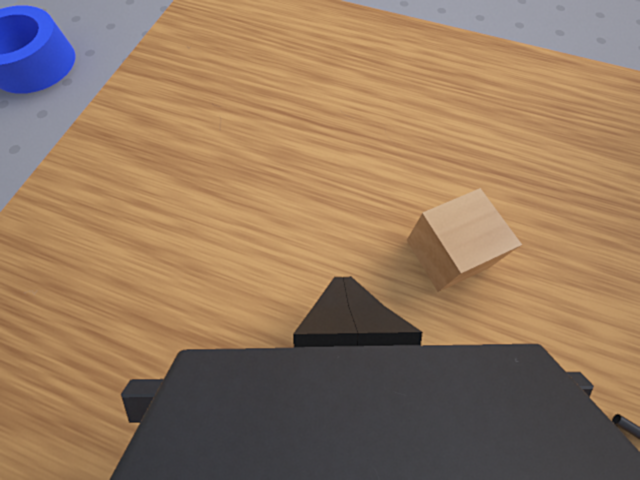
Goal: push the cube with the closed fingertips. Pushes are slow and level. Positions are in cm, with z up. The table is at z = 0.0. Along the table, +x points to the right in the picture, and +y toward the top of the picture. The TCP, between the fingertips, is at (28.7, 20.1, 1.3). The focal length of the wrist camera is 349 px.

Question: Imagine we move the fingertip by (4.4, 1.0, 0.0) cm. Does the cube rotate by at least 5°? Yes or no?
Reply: Yes

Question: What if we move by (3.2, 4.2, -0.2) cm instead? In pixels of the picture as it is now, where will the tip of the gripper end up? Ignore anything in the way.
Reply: (410, 203)

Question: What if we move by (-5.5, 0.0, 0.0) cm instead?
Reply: (205, 293)

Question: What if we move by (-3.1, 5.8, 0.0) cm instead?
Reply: (271, 171)
